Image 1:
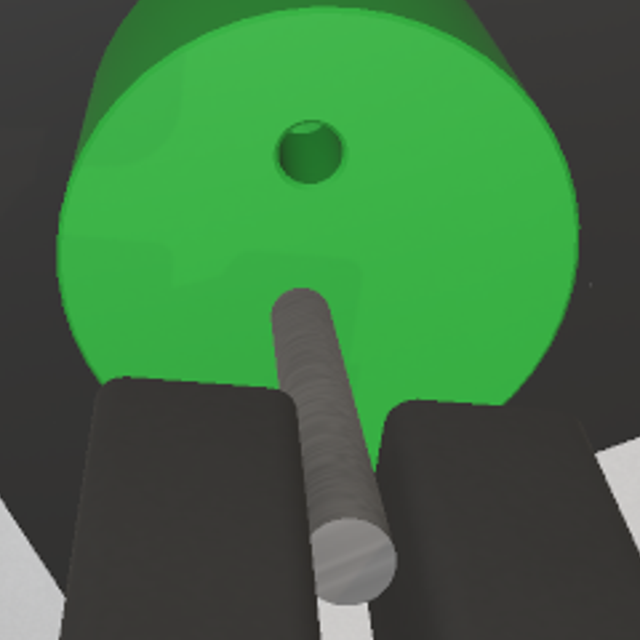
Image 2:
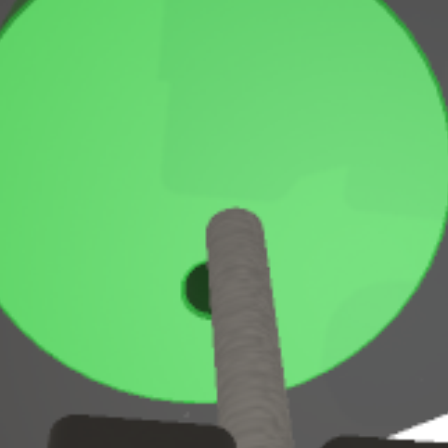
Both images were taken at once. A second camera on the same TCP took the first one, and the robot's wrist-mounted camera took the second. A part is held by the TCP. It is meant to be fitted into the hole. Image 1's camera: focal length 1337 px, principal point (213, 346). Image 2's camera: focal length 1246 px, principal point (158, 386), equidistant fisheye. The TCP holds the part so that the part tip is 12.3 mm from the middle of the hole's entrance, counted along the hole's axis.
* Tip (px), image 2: (234, 232)
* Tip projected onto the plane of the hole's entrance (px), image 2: (228, 190)
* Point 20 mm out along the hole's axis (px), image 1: (325, 237)
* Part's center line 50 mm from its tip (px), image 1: (345, 550)
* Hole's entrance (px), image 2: (213, 289)
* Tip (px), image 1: (300, 316)
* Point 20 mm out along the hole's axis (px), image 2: (221, 374)
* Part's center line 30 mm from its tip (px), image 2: (255, 436)

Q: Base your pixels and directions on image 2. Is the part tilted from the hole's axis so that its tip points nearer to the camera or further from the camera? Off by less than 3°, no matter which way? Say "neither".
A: Nearer
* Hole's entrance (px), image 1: (310, 155)

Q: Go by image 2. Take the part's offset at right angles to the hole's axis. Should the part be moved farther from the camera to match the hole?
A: Yes

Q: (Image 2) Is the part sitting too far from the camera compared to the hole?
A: No
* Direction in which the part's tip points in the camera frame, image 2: [-0.01, -0.64, 0.77]
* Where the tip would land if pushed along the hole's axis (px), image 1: (293, 262)

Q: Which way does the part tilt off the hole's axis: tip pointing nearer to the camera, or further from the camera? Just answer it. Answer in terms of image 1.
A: Further
